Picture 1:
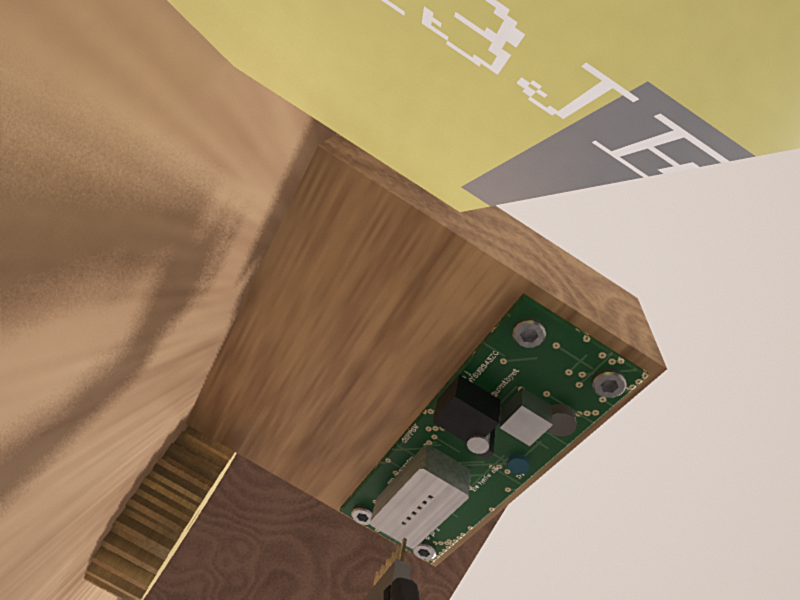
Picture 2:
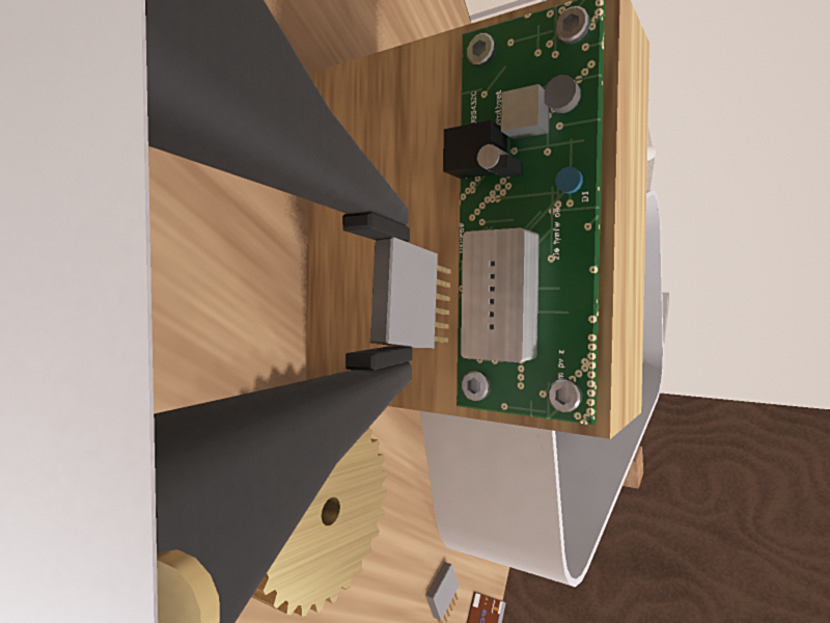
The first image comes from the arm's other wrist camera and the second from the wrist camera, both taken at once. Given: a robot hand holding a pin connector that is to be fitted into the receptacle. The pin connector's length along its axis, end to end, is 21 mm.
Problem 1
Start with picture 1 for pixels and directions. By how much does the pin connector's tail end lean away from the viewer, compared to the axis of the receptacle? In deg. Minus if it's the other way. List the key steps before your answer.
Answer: If it were straight, the pin connector would be seen about 56° from end-on
It's seen about 50° from end-on
Its tail end leans 56 - 50 = 6° toward the viewer, so its tip points away from the viewer
Answer: -6

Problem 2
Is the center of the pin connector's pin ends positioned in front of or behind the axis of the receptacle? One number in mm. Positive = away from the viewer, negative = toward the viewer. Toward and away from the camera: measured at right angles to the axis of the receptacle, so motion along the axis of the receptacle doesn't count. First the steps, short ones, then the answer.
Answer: Picture 1: tip at (391, 556), receptacle at (416, 510)
Picture 2: tip at (447, 305), receptacle at (491, 295)
Let g be the gap along the axis, d the offset away from picture 1's camera, and s the offset to the right in picture 1
s ≈ -3.5 mm
In picture 1 it looks 10.5 mm out along the axis: 0.78 g + 0.63 d + 0.01 s = 10.5
In picture 2 it looks 2.3 mm across the axis (down is positive): 0.92 d - 0.4 s = 2.3
Solving: g = 12.7 mm, d = 1.0 mm
Answer: 1.0

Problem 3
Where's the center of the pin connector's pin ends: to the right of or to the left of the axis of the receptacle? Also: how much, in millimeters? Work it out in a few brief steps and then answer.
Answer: Tip at (391, 556), receptacle at (416, 510)
Gap along the axis ≈ 12.8 mm
Pushed straight in, it lands at (402, 509)
Its miss has a component of 14.3 px to the left
Scale that way ≈ 4.14 px/mm
Offset = 14.3 / 4.14 = 3.5 mm
Answer: Left, 3.5 mm
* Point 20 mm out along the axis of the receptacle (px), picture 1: (400, 588)
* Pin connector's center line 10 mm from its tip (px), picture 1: (383, 596)
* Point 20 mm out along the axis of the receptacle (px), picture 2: (441, 293)
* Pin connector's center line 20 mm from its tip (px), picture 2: (383, 290)
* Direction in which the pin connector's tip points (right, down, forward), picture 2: [0.55, 0.10, 0.83]
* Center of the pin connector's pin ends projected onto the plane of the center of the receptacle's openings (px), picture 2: (478, 305)
